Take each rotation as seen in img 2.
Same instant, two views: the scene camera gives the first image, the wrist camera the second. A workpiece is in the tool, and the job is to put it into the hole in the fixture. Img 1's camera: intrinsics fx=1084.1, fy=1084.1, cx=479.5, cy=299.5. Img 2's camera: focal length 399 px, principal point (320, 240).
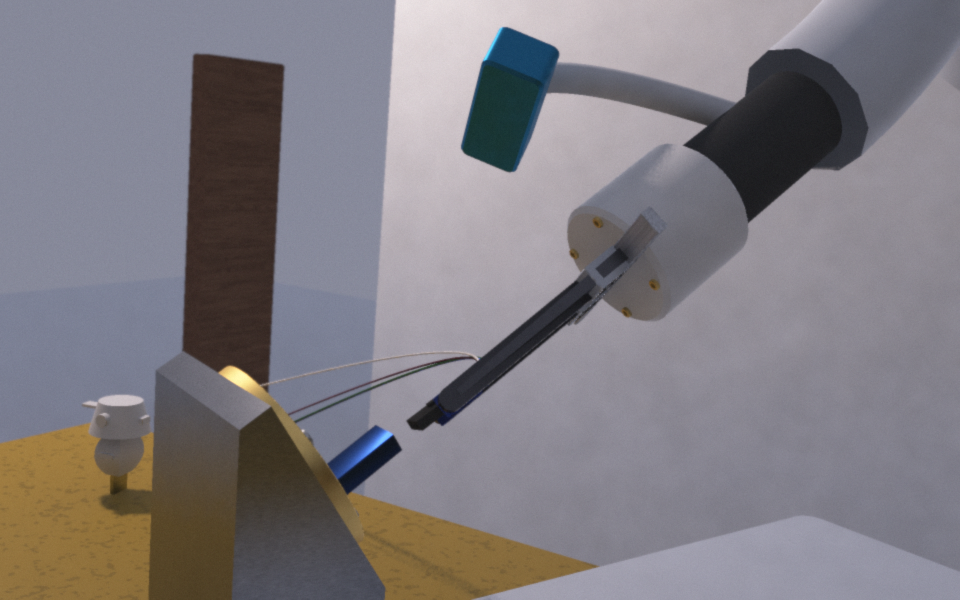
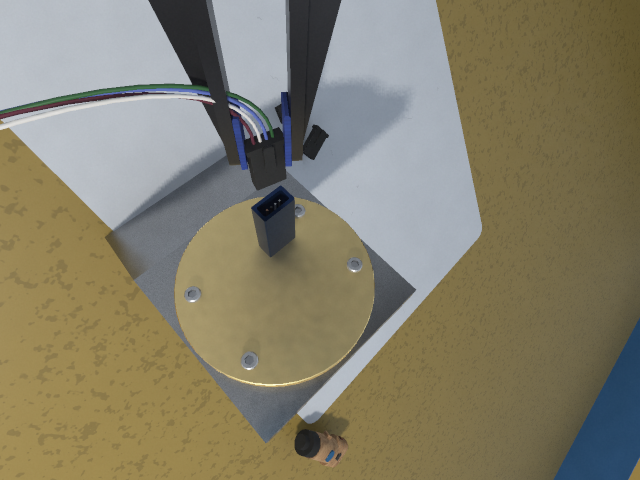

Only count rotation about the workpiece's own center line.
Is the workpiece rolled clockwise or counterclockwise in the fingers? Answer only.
Counterclockwise
